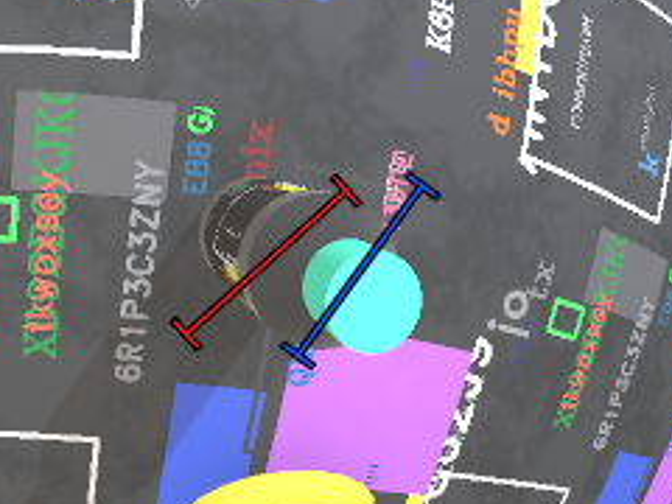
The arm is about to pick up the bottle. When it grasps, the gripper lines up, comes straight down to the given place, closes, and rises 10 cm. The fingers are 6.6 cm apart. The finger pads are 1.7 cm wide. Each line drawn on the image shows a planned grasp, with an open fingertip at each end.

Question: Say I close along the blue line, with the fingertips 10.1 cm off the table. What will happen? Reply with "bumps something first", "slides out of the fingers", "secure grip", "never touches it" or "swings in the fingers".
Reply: secure grip
